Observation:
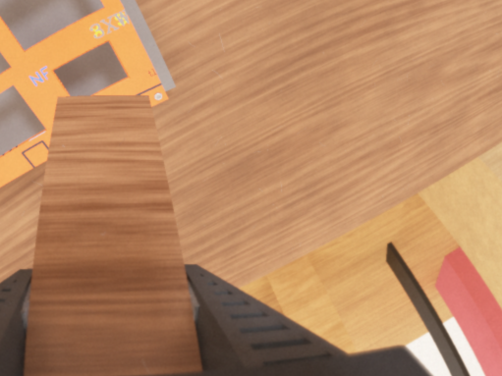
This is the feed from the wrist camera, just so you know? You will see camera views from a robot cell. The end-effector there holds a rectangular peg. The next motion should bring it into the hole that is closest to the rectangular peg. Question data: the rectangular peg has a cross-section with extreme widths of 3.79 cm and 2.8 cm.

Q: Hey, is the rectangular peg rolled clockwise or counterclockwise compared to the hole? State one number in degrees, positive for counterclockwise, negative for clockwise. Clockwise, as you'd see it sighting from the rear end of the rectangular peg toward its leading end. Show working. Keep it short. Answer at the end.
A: Across its leading end, its midline runs from x=60, y=124 to x=146, y=122
Matched to the hole, that would run from x=65, y=140 to x=143, y=106
So it's rolled about 27° clockwise
Final answer: -27
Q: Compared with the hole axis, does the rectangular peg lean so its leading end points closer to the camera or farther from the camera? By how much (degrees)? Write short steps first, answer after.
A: If it were straight, the rectangular peg would be seen about 29° from end-on
It's seen about 32° from end-on
Its rear end leans 32 - 29 = 3° farther from the camera, so its leading end points closer to the camera
Final answer: closer, 3°
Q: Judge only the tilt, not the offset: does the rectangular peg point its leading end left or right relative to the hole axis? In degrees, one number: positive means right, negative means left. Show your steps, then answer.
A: Leading end at x=103, y=123
50 mm back along its center line: x=105, y=200
If it were straight, that would be at x=121, y=193
The difference has a component of 17.4 px left
At about 2.97 px/mm, that's 17.4 / 2.97 = 5.9 mm
Its rear end leans asin(5.9 / 50) = 7° that way, so its leading end points right
Final answer: 7
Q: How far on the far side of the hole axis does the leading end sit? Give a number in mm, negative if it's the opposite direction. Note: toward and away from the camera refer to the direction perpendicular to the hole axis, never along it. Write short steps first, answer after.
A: Leading end at x=103, y=123, hole at x=91, y=74
Gap along the axis ≈ 82.2 mm
Pushed straight in, it lands at x=87, y=62
Its miss has a component of 11.7 px closer to the camera
Scale that way ≈ 1.45 px/mm
Offset = 11.7 / 1.45 = 8.1 mm
Final answer: -8.1
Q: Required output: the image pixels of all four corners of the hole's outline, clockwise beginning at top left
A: x=52, y=71, x=108, y=41, x=128, y=78, x=75, y=105
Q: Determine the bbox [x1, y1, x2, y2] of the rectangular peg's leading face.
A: [57, 95, 148, 149]
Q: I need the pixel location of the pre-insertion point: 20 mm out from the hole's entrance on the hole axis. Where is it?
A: x=94, y=85
